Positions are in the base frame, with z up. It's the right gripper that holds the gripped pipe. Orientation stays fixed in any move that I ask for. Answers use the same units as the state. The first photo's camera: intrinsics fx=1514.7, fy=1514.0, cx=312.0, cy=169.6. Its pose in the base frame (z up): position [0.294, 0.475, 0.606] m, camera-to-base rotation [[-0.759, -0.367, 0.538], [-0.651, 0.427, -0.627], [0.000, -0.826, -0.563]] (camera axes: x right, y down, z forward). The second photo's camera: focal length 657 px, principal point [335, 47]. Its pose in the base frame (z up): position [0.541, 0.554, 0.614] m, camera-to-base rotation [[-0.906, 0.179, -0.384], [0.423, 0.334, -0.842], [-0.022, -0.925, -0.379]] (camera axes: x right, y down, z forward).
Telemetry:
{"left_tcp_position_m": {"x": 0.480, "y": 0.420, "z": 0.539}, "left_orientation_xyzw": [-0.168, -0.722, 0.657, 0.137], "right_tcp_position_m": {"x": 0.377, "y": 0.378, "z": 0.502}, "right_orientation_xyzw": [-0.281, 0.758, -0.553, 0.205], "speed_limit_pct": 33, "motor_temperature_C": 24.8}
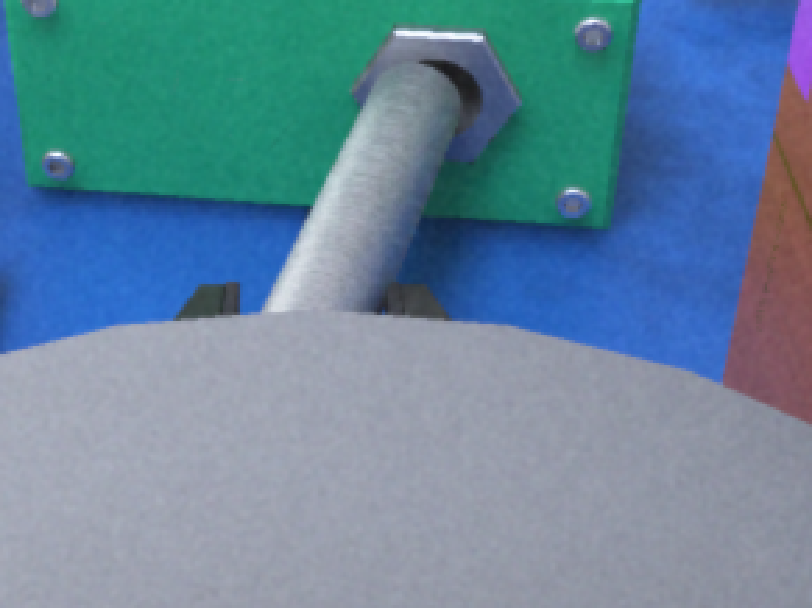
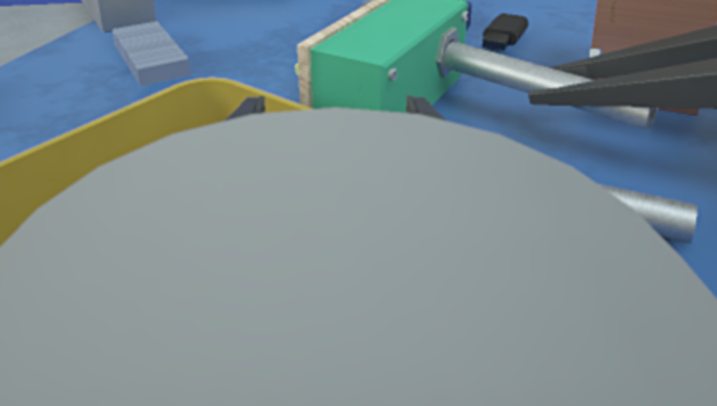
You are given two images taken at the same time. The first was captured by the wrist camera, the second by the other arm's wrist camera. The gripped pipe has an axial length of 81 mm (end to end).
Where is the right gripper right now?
{"x": 0.377, "y": 0.378, "z": 0.502}
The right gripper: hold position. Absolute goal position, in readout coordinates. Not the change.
{"x": 0.377, "y": 0.378, "z": 0.502}
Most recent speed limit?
33%
